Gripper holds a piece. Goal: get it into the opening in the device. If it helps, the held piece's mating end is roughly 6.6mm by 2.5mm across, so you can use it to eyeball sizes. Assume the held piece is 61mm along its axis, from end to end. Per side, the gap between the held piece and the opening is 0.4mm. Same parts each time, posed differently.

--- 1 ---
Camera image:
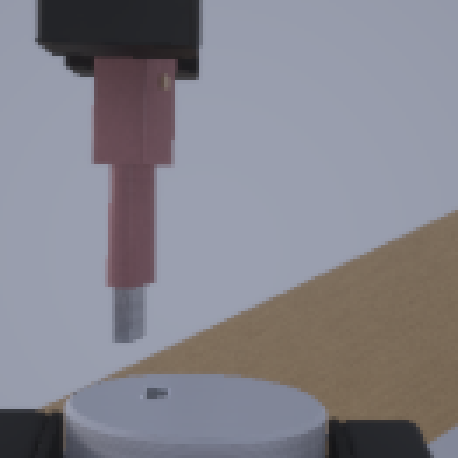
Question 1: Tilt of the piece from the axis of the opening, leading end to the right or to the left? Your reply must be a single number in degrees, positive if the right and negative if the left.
0
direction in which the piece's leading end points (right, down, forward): [-0.03, 1.00, 0.08]

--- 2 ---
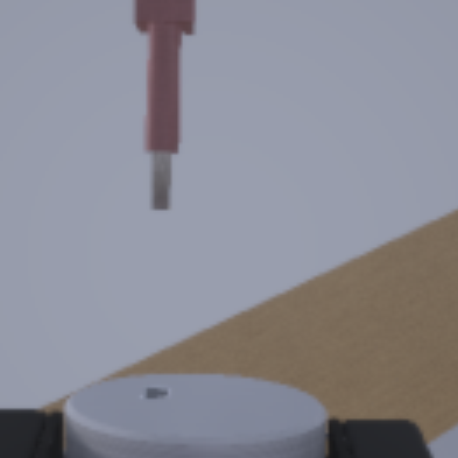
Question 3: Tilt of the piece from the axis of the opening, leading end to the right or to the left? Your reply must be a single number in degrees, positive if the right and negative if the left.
0
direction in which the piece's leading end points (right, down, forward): [-0.03, 1.00, 0.08]
